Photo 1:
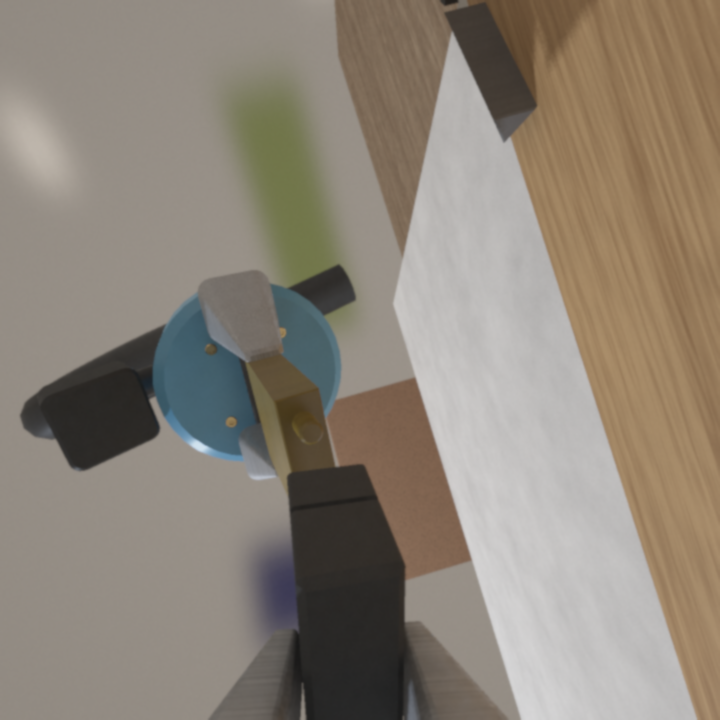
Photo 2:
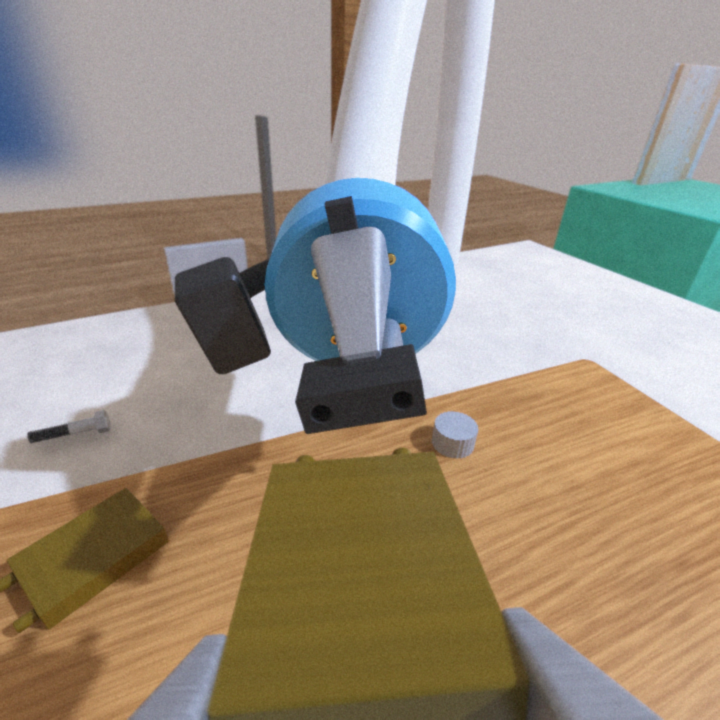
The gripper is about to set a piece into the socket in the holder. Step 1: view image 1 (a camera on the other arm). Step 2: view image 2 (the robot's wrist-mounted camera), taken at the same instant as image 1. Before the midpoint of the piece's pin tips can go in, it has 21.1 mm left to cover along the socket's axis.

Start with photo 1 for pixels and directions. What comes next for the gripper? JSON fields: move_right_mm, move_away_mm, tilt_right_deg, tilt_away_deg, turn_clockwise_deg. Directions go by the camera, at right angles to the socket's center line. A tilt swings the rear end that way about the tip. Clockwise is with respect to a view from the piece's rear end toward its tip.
{"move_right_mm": -1.7, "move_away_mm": 2.2, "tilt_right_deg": 11, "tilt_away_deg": -4, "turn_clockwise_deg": -8}
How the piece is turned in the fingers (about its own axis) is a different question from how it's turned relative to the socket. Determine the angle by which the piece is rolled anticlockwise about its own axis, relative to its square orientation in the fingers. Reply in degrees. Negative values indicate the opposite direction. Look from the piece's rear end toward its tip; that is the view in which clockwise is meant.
0
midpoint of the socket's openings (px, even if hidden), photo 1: (331, 561)
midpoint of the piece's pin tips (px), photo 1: (323, 483)
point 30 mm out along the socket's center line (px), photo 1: (314, 473)
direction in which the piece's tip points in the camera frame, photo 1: [0.37, 0.19, -0.91]
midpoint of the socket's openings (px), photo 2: (361, 407)
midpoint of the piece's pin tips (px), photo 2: (353, 459)
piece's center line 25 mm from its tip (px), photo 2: (358, 521)
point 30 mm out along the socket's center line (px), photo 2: (361, 478)
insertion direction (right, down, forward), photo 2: [0.00, -0.48, 0.88]
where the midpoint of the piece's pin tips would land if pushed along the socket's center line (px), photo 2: (354, 412)
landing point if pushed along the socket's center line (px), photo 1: (338, 549)
